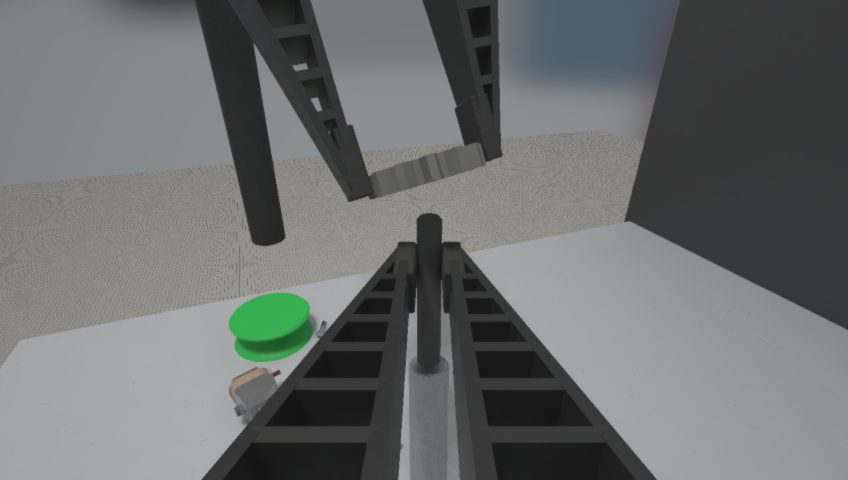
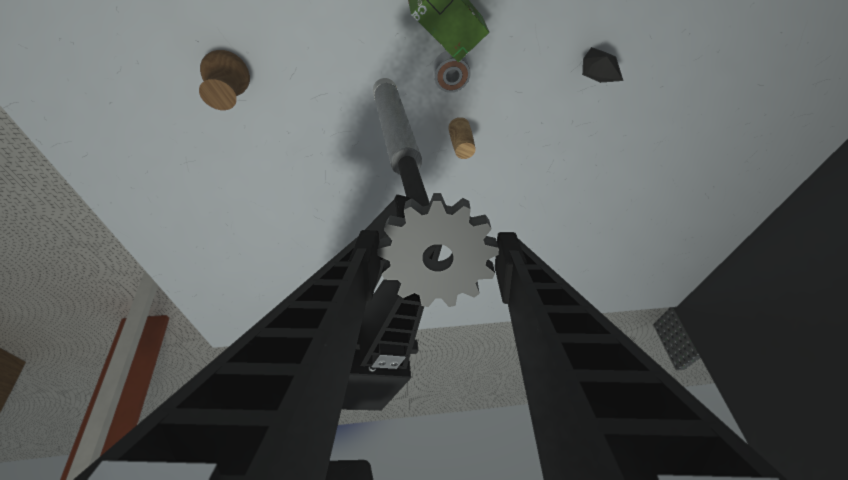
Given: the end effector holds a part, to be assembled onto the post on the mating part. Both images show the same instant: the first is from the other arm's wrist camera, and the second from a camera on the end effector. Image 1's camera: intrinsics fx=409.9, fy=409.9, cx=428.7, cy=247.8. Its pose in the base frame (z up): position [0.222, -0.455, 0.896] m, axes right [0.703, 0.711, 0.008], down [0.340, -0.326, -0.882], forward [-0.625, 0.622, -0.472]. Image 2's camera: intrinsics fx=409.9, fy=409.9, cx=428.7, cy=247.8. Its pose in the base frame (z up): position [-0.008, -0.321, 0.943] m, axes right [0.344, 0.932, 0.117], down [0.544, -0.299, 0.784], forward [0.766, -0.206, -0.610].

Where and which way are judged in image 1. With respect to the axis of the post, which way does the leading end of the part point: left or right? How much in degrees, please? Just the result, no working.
17 degrees right
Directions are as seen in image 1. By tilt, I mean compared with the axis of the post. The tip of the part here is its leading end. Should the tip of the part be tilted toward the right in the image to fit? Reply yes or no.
no
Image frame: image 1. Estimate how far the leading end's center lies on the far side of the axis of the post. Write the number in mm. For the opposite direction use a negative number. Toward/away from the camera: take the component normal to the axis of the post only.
4.7
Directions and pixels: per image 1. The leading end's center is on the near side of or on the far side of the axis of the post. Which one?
Far side
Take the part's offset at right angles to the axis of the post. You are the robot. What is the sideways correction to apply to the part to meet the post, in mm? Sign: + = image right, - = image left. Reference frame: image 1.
+0.6 mm
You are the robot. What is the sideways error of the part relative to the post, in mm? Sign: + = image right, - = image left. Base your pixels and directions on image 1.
-0.6 mm
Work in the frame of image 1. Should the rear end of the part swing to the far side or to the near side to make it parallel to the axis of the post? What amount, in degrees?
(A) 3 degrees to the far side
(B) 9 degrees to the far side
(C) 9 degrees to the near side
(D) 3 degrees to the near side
C
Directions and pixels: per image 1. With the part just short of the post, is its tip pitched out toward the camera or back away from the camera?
Out toward the camera
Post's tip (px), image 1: (429, 214)
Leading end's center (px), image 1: (427, 182)
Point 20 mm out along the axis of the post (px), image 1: (429, 160)
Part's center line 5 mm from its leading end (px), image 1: (424, 169)
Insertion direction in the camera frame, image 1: [0.00, 0.96, 0.29]
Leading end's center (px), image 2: (438, 247)
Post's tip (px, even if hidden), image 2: (429, 238)
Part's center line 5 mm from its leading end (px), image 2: (437, 253)
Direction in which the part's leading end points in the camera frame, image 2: [0.03, -0.46, 0.89]
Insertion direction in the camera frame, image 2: [-0.19, -0.65, 0.73]
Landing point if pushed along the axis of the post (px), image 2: (432, 229)
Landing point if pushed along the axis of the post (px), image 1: (427, 212)
